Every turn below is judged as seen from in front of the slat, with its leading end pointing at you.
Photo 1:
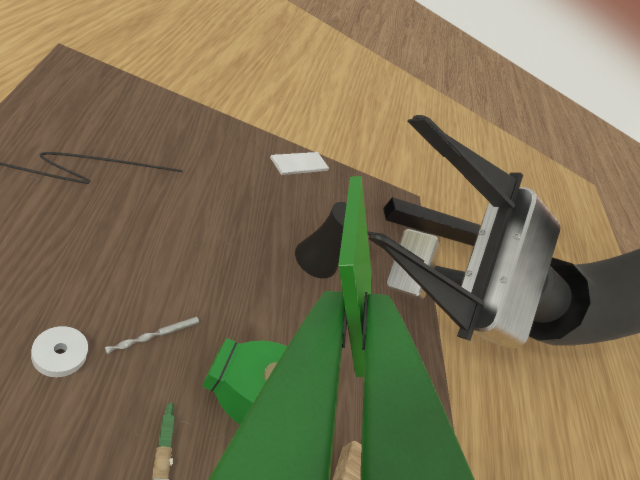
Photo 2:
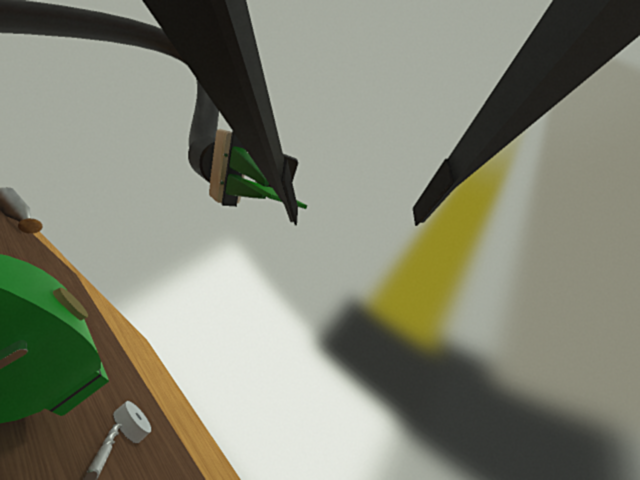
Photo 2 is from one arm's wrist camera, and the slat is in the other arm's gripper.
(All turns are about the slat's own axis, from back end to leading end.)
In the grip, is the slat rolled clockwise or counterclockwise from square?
Clockwise
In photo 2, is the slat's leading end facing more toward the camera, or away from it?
Toward
